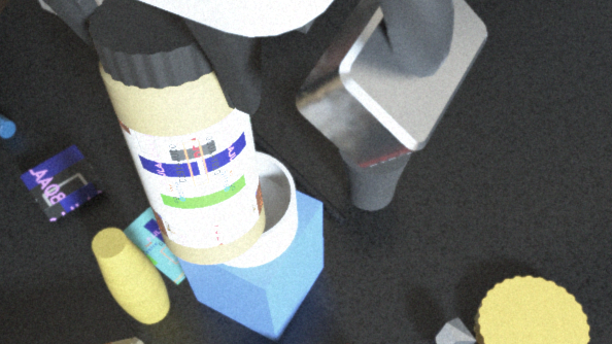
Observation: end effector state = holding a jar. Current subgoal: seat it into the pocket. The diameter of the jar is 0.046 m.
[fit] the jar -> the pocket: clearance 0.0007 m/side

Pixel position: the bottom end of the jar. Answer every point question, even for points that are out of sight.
(214, 226)
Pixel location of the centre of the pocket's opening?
(240, 194)
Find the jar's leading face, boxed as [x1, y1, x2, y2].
[167, 192, 261, 263]
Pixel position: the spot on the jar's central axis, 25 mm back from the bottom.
(204, 186)
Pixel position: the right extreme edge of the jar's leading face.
(260, 215)
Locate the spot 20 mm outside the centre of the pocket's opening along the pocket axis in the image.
(234, 169)
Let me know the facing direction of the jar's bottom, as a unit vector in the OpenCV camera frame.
[0.07, 0.60, 0.80]
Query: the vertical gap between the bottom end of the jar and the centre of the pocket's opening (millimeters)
4.9
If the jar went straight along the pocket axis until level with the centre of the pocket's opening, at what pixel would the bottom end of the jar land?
(216, 231)
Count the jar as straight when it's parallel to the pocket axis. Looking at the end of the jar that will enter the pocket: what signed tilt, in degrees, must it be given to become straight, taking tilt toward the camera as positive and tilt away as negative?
-10.0°
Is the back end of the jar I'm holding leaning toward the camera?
No.
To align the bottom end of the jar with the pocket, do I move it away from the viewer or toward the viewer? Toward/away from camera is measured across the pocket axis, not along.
away
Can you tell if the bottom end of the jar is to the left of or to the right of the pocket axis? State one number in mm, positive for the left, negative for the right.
15.2
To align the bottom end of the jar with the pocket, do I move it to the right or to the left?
right
